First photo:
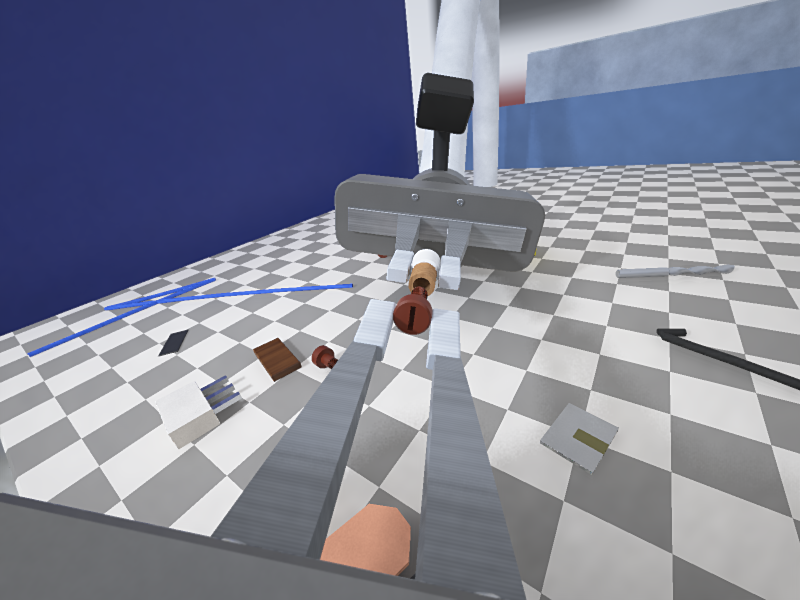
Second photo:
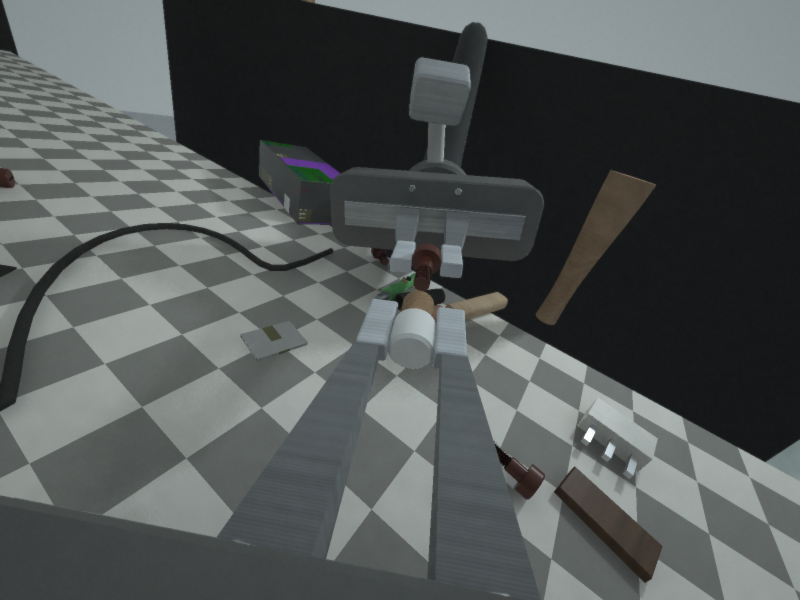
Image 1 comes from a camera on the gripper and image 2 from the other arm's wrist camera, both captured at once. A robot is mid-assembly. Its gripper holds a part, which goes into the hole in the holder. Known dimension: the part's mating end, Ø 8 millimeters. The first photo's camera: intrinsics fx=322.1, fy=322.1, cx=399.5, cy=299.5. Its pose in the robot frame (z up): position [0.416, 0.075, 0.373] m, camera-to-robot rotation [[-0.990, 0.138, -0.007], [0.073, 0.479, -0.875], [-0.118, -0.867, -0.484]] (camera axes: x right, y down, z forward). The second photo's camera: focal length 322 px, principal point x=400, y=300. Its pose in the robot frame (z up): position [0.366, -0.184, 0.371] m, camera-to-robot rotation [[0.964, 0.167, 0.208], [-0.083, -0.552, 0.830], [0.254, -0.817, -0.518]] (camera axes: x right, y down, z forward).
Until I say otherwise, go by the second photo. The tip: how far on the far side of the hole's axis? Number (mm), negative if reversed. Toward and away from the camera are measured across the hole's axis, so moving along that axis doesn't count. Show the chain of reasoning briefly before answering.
The second photo: tip at x=421, y=284, hole at x=418, y=303
The first photo: tip at x=419, y=294, hole at x=421, y=285
Let g be the gap along the axis, d the offset away from the second photo's camera, and s the offset to the right in the second photo
s ≈ -0.2 mm
In the second photo it looks 9.0 mm out along the axis: 0.54 g - 0.84 d = 9.0
In the first photo it looks 4.1 mm out along the axis: 0.44 g + 0.89 d + 0.11 s = 4.1
Solving: g = 13.5 mm, d = -2.0 mm
Answer: -2.0
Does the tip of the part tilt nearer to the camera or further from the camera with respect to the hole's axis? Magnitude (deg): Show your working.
Tip at x=421, y=284
20 mm back along its center line: x=426, y=262
If it were straight, that would be at x=424, y=266
The difference has a component of 4.0 px nearer to the camera
At about 1.76 px/mm, that's 4.0 / 1.76 = 2.3 mm
Its tail end leans asin(2.3 / 20) = 7° that way, so its tip points further from the camera
Answer: 7 degrees further
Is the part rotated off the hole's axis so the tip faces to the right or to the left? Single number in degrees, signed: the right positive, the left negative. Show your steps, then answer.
Tip at x=421, y=284
20 mm back along its center line: x=426, y=262
If it were straight, that would be at x=424, y=266
The difference has a component of 1.0 px to the right
At about 1.94 px/mm, that's 1.0 / 1.94 = 0.5 mm
Its tail end leans asin(0.5 / 20) = 1° that way, so its tip points to the left
Answer: -1
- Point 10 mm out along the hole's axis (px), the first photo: x=419, y=294
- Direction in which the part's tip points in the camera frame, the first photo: [0.17, -0.37, 0.91]
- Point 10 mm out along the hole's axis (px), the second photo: x=420, y=292
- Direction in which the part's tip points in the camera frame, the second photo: [-0.17, 0.61, -0.77]
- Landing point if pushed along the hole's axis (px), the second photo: x=418, y=299
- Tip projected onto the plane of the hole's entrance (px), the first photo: x=422, y=282
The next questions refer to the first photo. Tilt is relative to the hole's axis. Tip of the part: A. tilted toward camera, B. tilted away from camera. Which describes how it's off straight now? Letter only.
B
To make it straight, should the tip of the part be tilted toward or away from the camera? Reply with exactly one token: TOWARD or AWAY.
TOWARD
